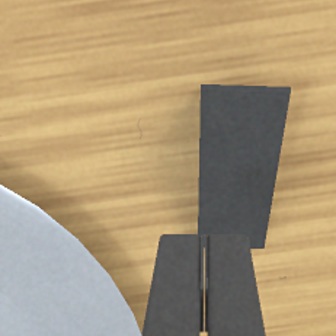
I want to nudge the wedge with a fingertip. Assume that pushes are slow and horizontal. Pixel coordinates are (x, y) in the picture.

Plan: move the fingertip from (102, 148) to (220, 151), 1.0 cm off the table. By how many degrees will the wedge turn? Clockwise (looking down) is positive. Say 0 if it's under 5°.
0
